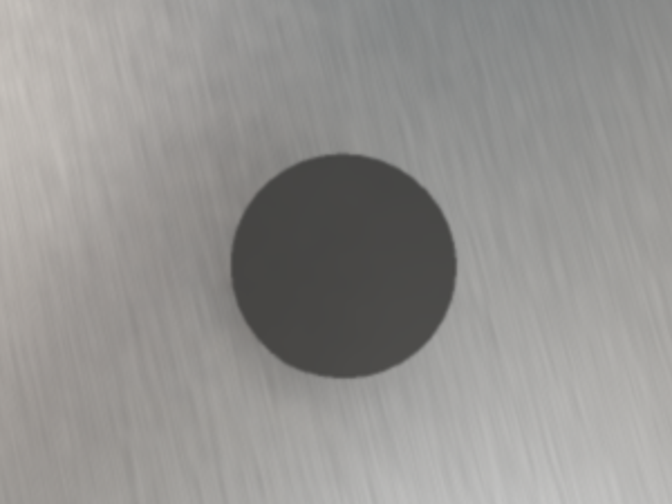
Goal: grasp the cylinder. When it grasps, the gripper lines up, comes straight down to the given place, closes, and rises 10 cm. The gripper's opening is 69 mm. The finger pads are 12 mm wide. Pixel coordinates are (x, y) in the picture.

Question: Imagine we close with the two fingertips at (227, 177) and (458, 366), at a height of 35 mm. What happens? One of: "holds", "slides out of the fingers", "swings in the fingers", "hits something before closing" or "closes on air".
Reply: holds
